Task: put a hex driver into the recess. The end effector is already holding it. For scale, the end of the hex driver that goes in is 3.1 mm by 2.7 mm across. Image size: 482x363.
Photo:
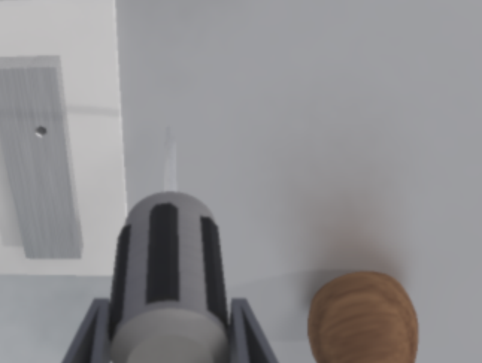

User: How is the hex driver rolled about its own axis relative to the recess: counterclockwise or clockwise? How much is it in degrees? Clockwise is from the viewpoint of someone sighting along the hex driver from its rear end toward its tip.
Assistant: Hard to tell from this view: probably between 20 degrees clockwise and 23 degrees counterclockwise. I'd look again from closer, or from another side.
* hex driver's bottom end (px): [170, 129]
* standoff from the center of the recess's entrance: 2 mm
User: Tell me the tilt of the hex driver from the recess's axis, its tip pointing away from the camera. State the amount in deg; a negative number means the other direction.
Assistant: +13
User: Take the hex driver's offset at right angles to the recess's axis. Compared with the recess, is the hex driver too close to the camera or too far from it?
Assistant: Too close
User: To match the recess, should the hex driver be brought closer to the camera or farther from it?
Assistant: Farther
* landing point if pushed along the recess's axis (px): [170, 125]
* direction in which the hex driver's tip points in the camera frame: [0.00, -0.57, 0.82]
